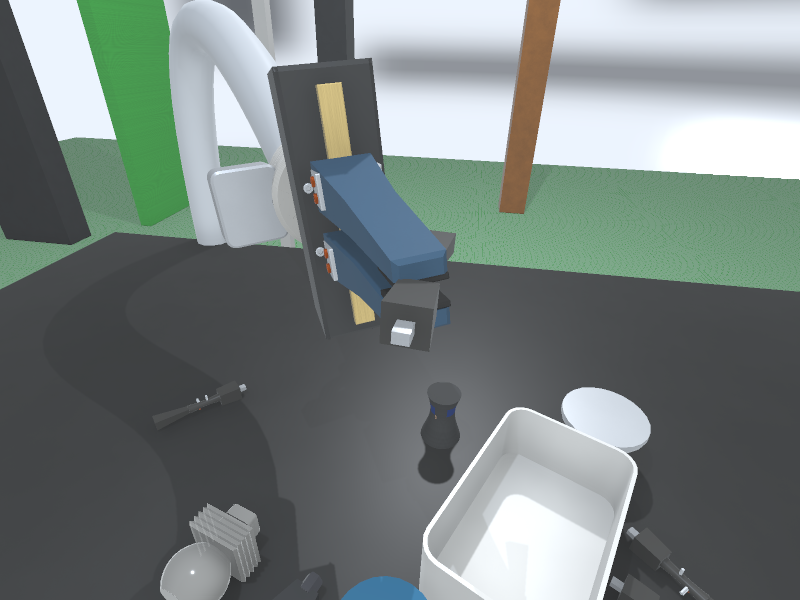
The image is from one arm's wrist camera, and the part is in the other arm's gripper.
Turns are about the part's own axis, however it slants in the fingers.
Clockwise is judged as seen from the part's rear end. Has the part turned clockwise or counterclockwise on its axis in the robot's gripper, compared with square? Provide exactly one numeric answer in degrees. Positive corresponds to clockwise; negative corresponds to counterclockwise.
-9.1
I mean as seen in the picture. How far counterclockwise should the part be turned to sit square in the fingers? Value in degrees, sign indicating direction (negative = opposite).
9.1
